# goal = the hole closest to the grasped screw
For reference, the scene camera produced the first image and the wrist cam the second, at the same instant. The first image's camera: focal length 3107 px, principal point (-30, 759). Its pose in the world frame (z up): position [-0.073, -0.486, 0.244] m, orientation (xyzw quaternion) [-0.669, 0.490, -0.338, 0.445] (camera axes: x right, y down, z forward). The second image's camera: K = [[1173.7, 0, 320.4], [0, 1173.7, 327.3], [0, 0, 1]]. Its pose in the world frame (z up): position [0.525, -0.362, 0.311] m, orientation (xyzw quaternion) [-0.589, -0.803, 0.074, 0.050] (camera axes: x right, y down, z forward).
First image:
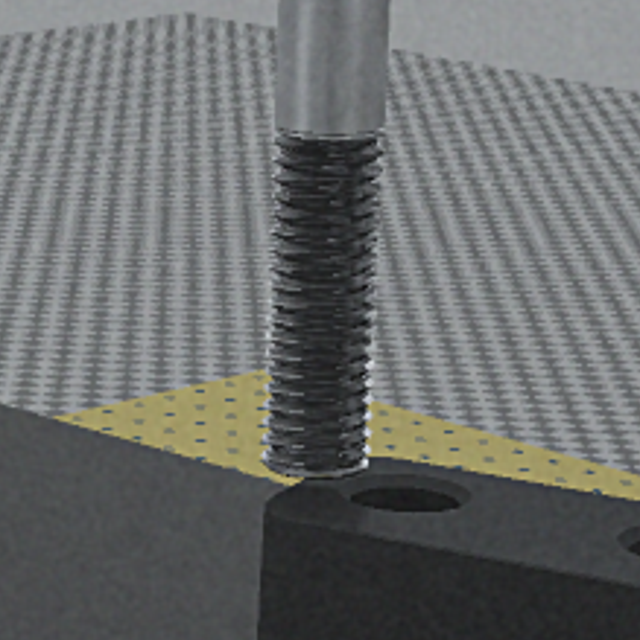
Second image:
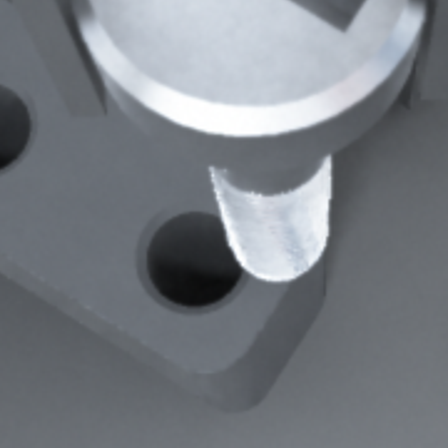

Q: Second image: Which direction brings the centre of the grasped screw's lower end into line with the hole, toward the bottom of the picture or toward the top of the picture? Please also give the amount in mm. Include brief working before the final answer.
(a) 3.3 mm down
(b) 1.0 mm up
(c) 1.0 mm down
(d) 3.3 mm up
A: Tip at (277, 234), hole at (194, 256)
Gap along the axis ≈ 5.9 mm
Pushed straight in, it lands at (278, 241)
Its miss has a component of 15.3 px toward the top of the picture
Scale that way ≈ 4.7 px/mm
Offset = 15.3 / 4.7 = 3.3 mm
So: a

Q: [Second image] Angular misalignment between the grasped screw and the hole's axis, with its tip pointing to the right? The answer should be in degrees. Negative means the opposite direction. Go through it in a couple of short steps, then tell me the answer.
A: Tip at (277, 234)
50 mm back along its center line: (270, 158)
If it were straight, that would be at (264, 154)
The difference has a component of 5.7 px to the right
At about 6.25 px/mm, that's 5.7 / 6.25 = 0.9 mm
Its upper end leans asin(0.9 / 50) = 1° that way, so its tip points to the left
So: -1

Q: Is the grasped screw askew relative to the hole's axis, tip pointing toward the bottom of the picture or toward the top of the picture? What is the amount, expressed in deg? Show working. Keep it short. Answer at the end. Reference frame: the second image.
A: Tip at (277, 234)
50 mm back along its center line: (270, 158)
If it were straight, that would be at (264, 154)
The difference has a component of 4.1 px toward the bottom of the picture
At about 5.99 px/mm, that's 4.1 / 5.99 = 0.7 mm
Its upper end leans asin(0.7 / 50) = 1° that way, so its tip points toward the top of the picture
So: Up, 1°

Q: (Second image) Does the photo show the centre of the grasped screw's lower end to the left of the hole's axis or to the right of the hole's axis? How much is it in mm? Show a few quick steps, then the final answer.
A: Tip at (277, 234), hole at (194, 256)
Gap along the axis ≈ 5.9 mm
Pushed straight in, it lands at (278, 241)
Its miss has a component of 84.4 px to the right
Scale that way ≈ 4.84 px/mm
Offset = 84.4 / 4.84 = 17.4 mm
So: Right, 17.4 mm
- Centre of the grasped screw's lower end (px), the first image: (315, 466)
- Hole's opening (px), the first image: (405, 492)
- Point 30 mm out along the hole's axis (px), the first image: (417, 334)
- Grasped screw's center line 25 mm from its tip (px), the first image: (320, 332)
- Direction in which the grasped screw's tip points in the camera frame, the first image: [0.00, 0.93, 0.36]
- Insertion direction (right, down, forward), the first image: [-0.02, 0.93, 0.38]
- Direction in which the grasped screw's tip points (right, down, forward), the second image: [-0.01, 0.16, 0.99]
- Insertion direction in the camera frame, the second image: [0.01, 0.18, 0.98]
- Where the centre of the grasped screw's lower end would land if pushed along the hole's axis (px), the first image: (313, 496)
